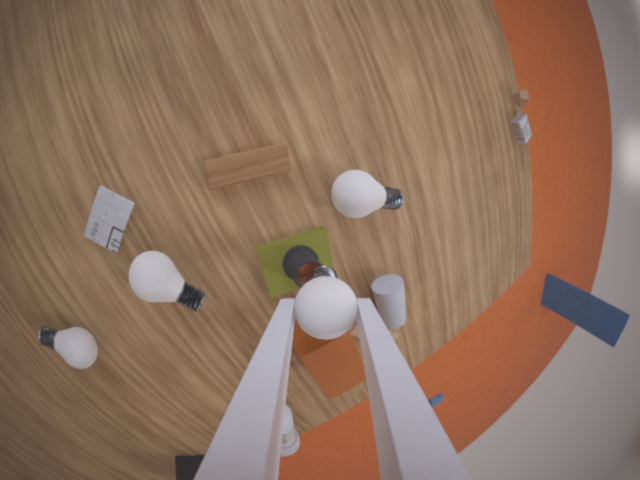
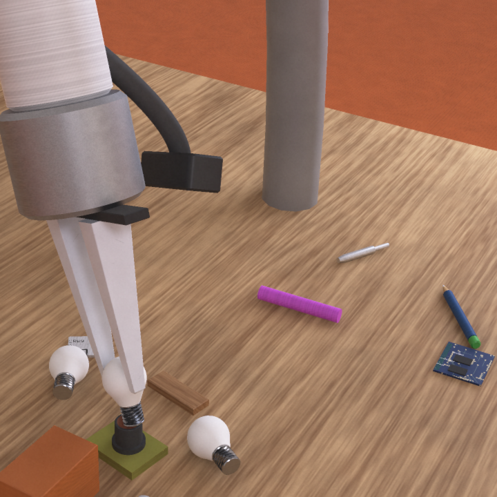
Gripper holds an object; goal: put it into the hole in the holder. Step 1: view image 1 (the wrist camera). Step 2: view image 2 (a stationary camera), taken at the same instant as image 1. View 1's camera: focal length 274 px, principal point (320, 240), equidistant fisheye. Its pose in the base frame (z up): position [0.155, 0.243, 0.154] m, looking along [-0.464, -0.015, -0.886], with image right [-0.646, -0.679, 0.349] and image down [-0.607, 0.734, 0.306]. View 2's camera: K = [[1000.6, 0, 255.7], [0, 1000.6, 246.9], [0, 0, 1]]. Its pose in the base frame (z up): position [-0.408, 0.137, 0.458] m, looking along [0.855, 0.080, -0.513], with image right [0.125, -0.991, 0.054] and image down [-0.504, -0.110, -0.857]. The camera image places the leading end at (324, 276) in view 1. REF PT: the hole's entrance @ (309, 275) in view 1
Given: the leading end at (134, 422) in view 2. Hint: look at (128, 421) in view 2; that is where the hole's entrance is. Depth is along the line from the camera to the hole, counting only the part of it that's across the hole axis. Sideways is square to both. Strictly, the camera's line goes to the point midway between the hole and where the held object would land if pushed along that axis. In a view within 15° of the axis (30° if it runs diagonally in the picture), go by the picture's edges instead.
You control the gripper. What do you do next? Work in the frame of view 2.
Tilt the object's rear end 11 deg to the right and 17 deg nearer to the camera, pivoting on its leading end. Shift the object 3.6 mm to the left and 6.2 mm further from the camera. Then push it straight in.
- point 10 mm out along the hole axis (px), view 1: (315, 283)
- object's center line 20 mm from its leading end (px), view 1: (325, 295)
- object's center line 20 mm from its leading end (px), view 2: (127, 393)
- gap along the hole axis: 4.3 mm
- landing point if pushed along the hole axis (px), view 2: (134, 427)
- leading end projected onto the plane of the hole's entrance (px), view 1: (321, 273)
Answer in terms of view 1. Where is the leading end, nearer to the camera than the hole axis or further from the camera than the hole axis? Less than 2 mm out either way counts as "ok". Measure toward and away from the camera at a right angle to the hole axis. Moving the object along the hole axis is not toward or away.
further
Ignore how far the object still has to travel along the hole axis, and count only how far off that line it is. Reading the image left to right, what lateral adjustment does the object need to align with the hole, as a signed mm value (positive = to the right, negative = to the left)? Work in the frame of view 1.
-5.8 mm
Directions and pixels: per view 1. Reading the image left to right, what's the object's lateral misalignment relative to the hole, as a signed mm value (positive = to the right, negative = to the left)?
+5.8 mm
